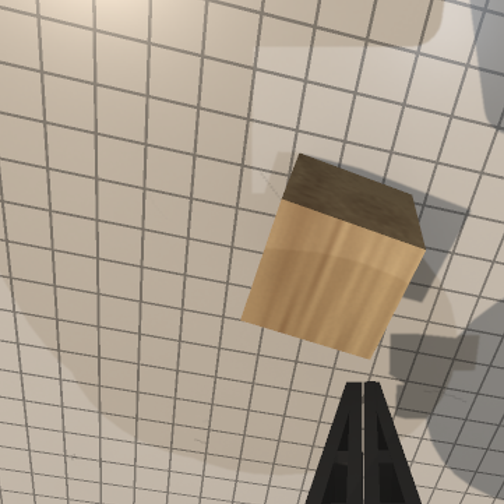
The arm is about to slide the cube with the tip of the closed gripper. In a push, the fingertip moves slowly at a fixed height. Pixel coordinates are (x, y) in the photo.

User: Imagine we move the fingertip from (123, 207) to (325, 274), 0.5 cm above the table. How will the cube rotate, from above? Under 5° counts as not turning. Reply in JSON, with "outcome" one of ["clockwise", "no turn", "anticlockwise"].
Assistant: {"outcome": "anticlockwise"}
